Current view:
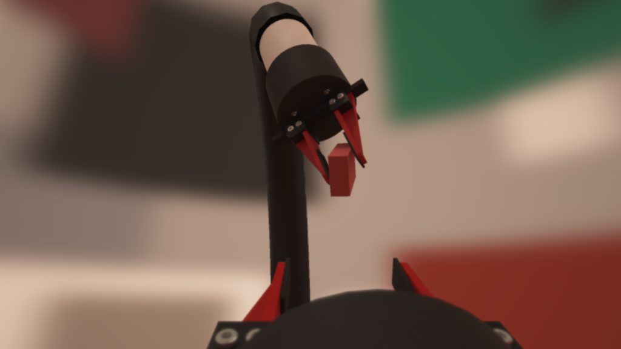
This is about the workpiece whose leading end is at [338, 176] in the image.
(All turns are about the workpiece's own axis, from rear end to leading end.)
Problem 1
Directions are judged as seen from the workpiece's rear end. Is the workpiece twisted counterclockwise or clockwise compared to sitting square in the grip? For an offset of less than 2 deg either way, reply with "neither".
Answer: counterclockwise
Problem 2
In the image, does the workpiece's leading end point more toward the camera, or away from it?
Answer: toward
